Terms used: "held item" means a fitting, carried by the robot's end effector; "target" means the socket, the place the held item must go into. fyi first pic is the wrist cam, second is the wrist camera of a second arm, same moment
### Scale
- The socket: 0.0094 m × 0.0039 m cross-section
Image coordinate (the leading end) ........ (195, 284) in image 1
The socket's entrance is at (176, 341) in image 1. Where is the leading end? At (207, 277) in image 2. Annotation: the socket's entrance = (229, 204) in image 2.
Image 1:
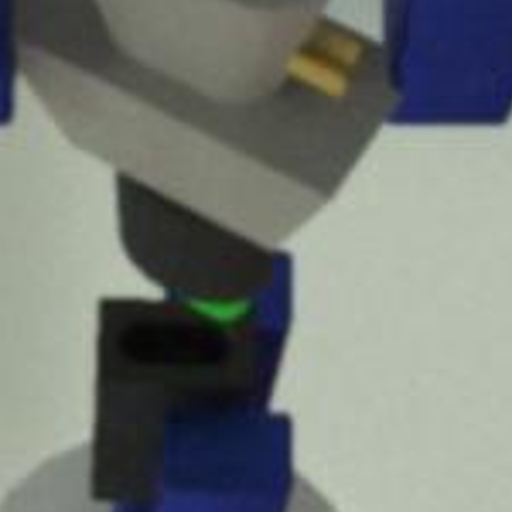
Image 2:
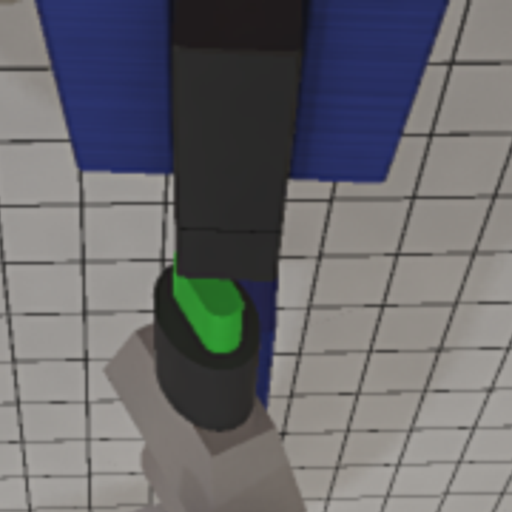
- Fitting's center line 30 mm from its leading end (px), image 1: (200, 6)
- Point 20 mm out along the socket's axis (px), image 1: (195, 198)
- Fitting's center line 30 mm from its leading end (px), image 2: (202, 454)
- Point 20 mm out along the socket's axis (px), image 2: (223, 339)
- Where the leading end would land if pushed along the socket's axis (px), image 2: (209, 195)
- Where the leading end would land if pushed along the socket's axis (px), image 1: (184, 358)

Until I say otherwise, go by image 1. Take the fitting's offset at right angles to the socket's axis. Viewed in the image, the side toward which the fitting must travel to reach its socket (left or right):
Left

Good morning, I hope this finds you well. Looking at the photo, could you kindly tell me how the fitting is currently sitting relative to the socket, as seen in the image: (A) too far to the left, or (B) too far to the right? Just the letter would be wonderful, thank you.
B

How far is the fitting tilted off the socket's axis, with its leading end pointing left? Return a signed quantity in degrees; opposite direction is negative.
-4

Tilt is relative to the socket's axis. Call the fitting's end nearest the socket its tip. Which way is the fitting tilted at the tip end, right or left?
Right

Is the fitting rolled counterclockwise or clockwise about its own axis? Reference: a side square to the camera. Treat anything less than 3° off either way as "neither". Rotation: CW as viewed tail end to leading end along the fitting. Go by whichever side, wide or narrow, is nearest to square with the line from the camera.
Clockwise

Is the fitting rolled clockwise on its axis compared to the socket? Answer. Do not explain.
Yes

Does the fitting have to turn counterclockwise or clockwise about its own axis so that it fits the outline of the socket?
Counterclockwise

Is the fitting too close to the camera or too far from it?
Too close

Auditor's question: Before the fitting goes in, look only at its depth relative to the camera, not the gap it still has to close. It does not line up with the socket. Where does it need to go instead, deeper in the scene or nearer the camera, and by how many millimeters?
Deeper in the scene, 1.5 mm

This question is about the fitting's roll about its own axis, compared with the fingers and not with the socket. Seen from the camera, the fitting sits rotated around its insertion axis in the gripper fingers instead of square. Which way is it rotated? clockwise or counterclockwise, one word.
clockwise

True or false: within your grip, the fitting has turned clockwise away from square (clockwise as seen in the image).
True

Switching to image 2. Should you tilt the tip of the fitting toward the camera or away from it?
toward

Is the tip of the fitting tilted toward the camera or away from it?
away
